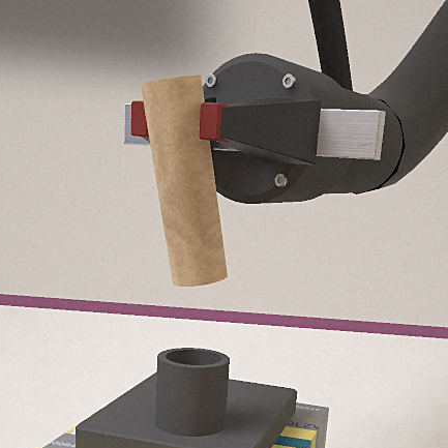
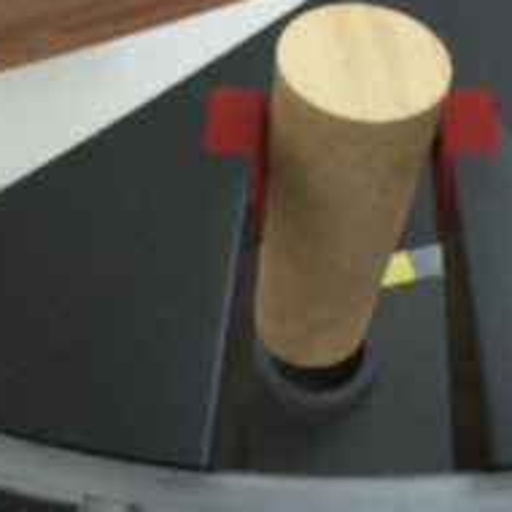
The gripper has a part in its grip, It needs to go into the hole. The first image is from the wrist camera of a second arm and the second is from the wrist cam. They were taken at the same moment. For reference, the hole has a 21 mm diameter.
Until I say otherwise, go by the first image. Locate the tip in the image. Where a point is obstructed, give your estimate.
(200, 279)
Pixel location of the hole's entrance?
(193, 357)
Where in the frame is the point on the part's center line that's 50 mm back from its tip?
(178, 135)
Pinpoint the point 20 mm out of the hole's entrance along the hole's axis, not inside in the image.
(196, 304)
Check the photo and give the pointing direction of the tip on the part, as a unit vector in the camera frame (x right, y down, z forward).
[0.13, 0.93, 0.35]
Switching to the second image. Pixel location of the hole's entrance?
(317, 349)
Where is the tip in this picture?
(310, 319)
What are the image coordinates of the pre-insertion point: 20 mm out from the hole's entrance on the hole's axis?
(313, 325)
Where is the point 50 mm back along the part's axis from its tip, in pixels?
(345, 154)
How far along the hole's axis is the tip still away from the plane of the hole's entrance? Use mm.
29.1 mm
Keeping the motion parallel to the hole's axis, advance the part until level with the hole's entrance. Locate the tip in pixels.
(317, 356)
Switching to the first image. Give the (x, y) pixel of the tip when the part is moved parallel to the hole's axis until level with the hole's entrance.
(196, 356)
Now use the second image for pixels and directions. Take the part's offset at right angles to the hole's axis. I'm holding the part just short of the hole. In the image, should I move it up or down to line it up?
up
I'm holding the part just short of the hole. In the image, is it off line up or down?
down
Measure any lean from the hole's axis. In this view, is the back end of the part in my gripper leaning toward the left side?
No
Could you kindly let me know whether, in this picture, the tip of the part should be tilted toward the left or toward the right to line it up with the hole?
The tip should be tilted toward the right.
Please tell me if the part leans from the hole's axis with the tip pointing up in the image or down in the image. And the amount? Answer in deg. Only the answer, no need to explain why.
down, 8.8 degrees
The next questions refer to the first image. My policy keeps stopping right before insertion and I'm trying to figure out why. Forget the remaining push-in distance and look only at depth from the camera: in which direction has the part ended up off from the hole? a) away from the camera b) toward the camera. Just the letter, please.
a
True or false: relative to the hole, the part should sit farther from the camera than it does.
False
